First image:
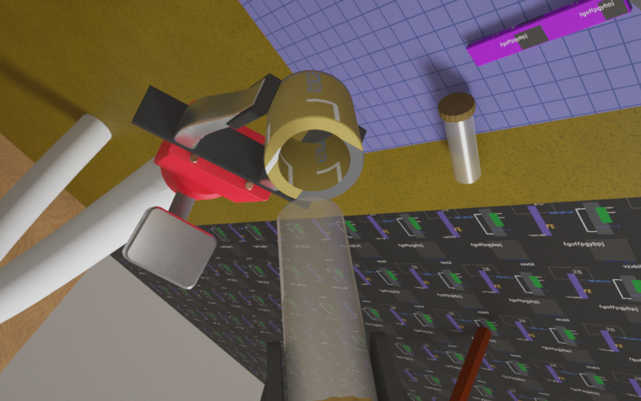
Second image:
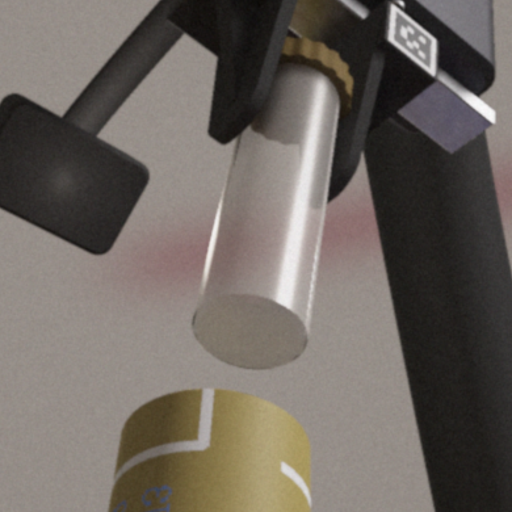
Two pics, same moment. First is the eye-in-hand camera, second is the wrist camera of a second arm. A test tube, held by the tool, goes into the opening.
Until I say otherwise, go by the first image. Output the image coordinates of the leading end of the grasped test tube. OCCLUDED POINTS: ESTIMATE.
[310, 219]

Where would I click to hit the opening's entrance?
[314, 161]

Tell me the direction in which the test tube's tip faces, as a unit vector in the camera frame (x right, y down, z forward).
[-0.10, -0.67, 0.74]

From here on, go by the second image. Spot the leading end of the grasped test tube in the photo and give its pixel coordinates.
[248, 337]

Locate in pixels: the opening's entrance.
[215, 446]

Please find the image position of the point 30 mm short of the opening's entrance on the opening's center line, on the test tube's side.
[226, 316]

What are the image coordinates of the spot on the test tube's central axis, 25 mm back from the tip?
[267, 236]

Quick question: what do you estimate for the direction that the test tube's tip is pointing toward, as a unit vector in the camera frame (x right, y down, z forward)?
[-0.16, 0.70, -0.69]

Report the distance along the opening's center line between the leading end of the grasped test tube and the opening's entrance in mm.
16 mm

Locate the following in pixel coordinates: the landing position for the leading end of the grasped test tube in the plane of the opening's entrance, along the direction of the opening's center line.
[244, 412]

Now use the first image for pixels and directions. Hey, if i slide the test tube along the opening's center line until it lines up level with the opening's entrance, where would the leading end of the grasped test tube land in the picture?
[308, 189]

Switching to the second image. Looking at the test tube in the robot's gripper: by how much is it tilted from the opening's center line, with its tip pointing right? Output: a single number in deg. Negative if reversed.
-6

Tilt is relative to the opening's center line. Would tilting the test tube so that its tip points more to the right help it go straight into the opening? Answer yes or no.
yes

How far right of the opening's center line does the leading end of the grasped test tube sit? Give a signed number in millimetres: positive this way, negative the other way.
+4

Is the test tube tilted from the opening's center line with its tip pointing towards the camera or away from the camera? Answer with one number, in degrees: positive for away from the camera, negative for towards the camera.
+3

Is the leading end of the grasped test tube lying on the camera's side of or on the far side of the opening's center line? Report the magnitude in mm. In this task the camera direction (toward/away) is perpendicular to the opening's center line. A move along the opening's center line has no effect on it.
10 mm to the camera's side

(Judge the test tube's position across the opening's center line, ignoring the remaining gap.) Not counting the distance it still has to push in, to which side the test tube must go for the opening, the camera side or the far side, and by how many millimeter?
To the far side, 10 mm.

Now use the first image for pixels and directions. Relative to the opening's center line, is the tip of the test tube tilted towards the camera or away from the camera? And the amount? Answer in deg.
6° towards

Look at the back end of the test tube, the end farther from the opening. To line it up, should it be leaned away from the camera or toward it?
Toward it

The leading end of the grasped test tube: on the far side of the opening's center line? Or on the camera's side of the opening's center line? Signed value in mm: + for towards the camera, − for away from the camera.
-11

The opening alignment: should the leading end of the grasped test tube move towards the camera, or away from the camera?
towards
